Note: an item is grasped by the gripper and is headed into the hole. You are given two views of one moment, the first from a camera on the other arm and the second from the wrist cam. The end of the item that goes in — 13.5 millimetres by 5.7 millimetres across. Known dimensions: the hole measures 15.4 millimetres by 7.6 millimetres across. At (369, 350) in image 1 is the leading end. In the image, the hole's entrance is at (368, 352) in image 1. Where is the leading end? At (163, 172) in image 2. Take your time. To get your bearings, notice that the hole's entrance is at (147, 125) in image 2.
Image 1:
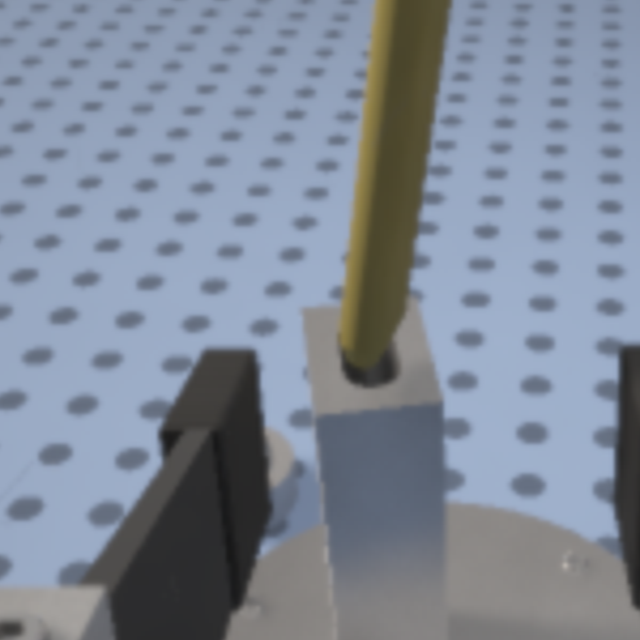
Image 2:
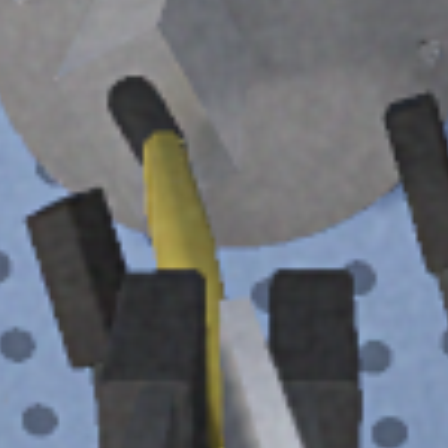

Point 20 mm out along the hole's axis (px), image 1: (360, 218)
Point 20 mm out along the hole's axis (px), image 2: (134, 171)
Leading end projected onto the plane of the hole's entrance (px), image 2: (166, 162)
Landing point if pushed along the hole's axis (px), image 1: (371, 379)

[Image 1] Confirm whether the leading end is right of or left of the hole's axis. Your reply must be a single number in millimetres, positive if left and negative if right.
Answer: 0

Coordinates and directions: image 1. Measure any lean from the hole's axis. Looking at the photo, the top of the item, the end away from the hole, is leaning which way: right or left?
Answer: right

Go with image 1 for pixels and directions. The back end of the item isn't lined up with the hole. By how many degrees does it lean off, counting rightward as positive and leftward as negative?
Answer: +9°

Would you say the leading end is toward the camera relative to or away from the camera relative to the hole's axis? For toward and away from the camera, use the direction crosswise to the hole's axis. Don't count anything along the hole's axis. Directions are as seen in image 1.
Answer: Toward

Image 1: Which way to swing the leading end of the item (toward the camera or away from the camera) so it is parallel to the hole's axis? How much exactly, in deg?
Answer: Away, 1°

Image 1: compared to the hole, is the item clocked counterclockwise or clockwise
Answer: clockwise

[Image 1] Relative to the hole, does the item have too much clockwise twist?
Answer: Yes.

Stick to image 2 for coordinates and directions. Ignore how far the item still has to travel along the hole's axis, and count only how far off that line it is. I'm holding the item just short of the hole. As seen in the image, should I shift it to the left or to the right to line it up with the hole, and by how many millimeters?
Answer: To the left, 4 mm

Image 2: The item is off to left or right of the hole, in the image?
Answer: Right

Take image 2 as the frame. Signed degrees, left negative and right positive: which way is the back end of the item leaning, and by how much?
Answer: +6°

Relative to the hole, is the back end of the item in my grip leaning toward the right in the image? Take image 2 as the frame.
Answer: Yes
